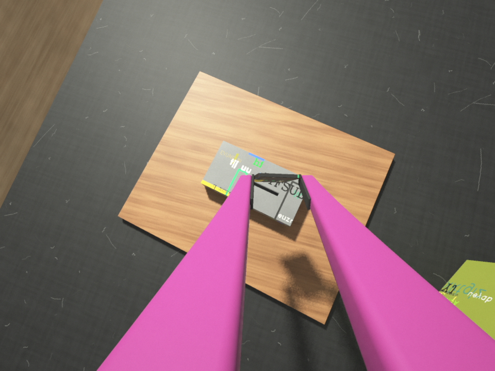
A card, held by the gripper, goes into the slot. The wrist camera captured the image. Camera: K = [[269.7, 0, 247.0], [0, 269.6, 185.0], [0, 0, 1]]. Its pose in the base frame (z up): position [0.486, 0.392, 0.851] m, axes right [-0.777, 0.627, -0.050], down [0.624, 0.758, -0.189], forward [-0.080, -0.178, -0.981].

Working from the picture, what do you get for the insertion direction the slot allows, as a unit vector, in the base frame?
[0.00, 0.00, -1.00]
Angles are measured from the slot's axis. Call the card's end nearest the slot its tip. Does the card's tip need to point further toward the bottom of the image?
Yes
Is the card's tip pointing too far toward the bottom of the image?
No
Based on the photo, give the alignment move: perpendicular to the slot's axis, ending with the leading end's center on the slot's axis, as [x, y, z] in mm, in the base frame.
[-1.5, -2.3, 0.0]
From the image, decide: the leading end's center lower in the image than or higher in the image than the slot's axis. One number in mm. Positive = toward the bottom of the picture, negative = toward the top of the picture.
2.7
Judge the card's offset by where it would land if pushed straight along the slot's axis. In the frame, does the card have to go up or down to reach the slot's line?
It has to go up in the frame.
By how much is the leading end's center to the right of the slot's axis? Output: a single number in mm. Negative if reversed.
0.3
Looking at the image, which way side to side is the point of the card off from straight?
Left
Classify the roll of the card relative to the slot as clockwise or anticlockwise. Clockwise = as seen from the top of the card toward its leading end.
anticlockwise
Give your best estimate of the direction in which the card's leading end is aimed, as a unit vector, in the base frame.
[0.10, -0.24, -0.97]
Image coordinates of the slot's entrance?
(264, 188)
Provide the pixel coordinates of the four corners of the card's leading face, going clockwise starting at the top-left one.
(248, 178), (283, 179), (283, 182), (248, 181)
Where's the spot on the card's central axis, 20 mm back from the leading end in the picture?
(274, 177)
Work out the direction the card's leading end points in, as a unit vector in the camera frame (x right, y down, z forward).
[-0.18, 0.07, 0.98]
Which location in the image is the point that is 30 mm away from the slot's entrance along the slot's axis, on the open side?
(265, 181)
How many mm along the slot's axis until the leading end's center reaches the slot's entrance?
Unclear from nearly end-on: roughly 33 to 56 mm. A side view would settle it.
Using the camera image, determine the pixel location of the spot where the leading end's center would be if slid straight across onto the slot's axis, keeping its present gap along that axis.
(265, 176)
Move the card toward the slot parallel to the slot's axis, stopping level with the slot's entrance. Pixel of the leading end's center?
(265, 191)
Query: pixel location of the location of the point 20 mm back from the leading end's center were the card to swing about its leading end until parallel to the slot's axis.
(266, 173)
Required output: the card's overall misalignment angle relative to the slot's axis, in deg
15
